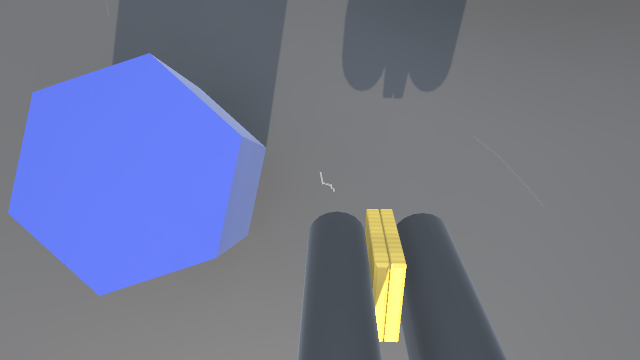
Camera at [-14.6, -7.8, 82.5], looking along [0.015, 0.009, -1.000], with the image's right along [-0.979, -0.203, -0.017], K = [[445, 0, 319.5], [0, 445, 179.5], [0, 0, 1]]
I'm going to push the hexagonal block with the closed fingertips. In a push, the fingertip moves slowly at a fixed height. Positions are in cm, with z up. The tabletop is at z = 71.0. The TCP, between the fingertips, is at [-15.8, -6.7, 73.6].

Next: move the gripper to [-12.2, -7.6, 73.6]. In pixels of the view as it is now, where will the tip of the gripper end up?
[213, 161]

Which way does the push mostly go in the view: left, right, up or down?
left

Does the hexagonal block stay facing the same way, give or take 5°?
No.

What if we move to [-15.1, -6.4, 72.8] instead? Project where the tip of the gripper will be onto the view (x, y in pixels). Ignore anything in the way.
[340, 243]
